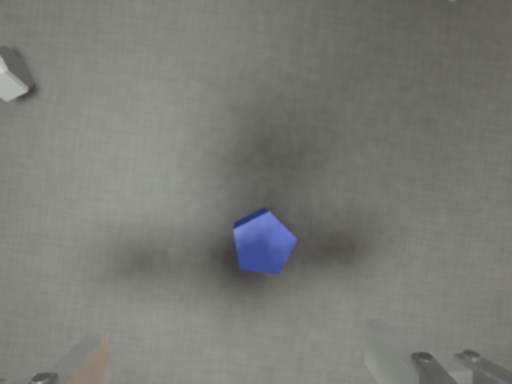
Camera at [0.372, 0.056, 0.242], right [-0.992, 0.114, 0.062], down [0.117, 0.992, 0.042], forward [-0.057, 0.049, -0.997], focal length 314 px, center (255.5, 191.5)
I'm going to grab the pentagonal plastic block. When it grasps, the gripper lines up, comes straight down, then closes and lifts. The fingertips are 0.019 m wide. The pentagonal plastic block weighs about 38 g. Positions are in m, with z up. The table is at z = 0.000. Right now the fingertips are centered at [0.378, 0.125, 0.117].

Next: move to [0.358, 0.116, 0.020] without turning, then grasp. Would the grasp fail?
No

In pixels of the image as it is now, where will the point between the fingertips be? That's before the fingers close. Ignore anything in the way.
[265, 259]

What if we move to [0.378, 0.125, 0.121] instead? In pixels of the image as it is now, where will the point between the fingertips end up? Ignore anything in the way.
[240, 353]

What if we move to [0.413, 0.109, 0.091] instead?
[164, 298]
